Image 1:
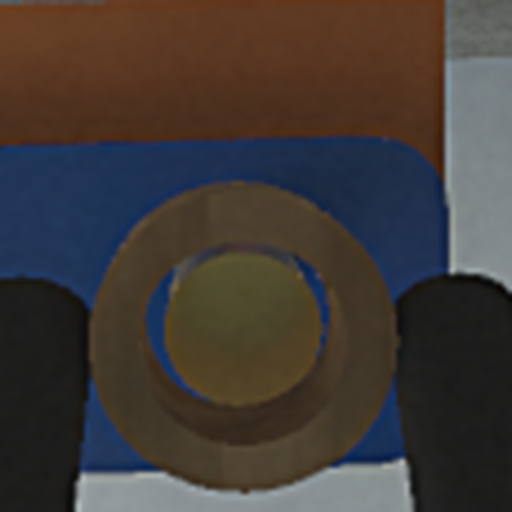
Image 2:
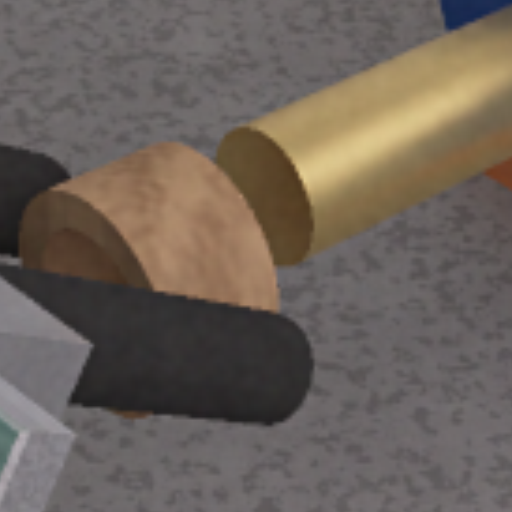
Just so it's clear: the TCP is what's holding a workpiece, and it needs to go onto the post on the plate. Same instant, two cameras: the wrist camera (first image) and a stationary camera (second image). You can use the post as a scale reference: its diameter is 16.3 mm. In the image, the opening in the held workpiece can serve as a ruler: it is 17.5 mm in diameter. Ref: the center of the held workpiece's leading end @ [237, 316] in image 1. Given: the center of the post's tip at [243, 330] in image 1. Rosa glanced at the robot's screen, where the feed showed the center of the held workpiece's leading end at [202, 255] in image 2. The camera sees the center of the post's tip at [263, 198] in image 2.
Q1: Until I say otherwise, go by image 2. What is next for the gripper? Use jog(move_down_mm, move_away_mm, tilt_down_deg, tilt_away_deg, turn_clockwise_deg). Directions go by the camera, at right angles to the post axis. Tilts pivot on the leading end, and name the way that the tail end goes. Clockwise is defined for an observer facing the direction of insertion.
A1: jog(-2.8, -1.6, 0, -1, 0)
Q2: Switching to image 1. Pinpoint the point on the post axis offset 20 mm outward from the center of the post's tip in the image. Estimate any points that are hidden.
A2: [248, 369]
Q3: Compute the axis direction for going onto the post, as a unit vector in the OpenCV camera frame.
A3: [-0.02, -0.15, 0.99]
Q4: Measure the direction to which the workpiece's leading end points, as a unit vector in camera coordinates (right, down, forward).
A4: [-0.04, -0.14, 0.99]
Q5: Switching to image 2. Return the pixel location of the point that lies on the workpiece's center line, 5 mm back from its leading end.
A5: [167, 272]
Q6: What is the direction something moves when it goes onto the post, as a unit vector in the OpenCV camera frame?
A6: [0.72, -0.47, 0.52]
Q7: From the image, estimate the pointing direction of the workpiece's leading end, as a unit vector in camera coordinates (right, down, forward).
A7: [0.73, -0.46, 0.51]
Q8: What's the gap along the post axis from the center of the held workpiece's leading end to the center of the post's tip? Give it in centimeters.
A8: 1.0 cm
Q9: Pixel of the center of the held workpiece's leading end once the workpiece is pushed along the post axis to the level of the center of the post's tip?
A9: [266, 224]
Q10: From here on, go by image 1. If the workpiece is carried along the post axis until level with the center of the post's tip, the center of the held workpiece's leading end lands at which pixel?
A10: [235, 301]
